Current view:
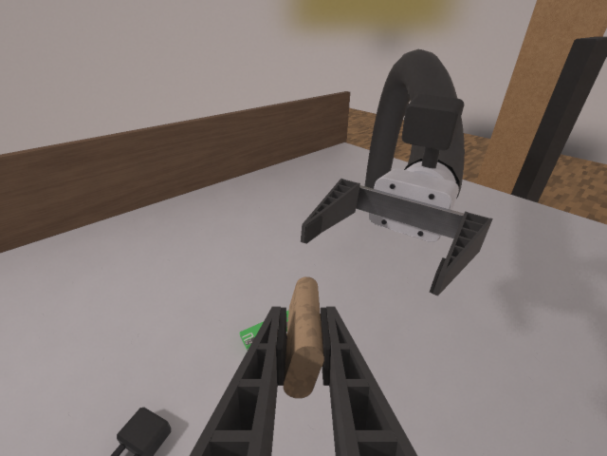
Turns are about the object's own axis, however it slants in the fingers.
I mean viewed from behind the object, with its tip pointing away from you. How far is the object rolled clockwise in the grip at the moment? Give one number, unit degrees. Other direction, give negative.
+15.3
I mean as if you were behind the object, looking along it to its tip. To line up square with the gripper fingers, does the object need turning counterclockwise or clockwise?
Counterclockwise
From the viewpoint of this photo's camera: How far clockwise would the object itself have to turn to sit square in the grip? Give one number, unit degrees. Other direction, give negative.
-15.3
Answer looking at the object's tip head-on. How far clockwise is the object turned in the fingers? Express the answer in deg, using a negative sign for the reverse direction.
-15.3
